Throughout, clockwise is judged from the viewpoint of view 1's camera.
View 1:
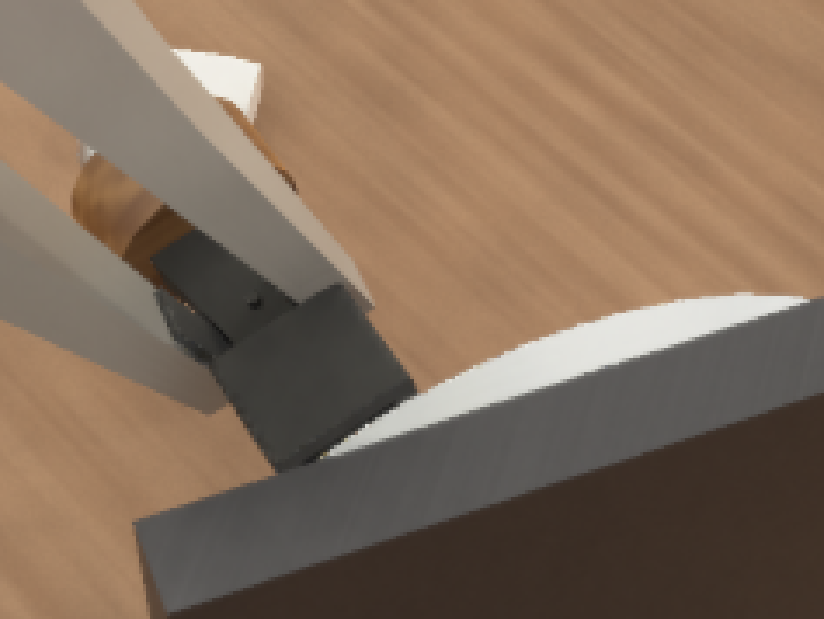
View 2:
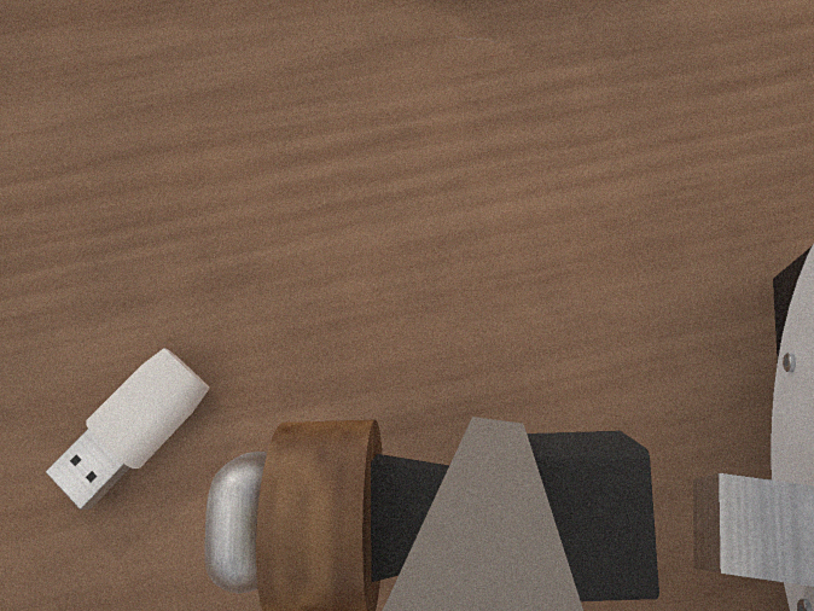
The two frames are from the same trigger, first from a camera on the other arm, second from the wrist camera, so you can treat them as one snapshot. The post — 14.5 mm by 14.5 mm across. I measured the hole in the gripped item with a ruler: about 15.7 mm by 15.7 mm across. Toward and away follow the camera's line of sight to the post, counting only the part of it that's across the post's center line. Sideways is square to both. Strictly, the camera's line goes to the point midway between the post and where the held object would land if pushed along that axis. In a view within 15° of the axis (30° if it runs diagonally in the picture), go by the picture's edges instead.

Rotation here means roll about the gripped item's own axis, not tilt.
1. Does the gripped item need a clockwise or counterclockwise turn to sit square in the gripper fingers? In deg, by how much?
14° counterclockwise
